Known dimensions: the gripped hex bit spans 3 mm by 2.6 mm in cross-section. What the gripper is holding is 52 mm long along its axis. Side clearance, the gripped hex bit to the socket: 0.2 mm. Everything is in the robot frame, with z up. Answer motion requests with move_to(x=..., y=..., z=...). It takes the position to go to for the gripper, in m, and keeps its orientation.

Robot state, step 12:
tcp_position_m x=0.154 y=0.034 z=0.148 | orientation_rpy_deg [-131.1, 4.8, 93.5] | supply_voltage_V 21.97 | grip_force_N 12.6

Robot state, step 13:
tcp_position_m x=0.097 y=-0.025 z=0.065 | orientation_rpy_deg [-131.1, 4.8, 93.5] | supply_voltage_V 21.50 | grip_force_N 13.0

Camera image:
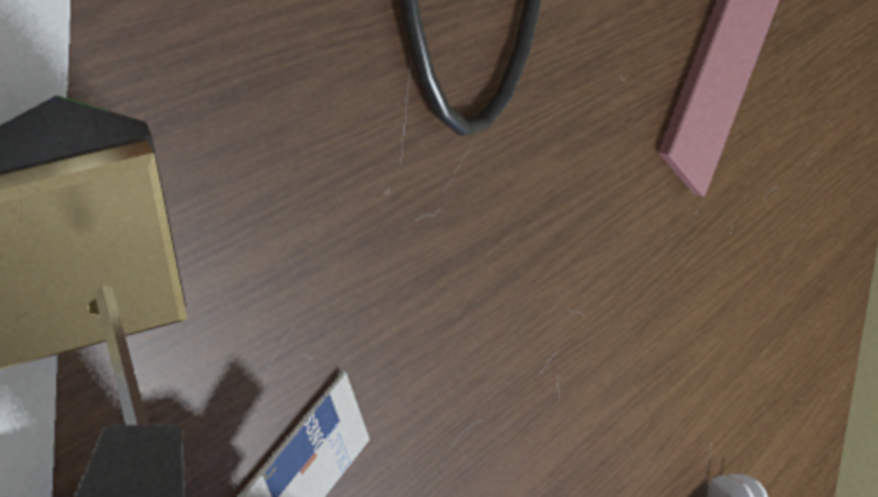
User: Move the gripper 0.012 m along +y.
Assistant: move_to(x=0.097, y=-0.013, z=0.065)
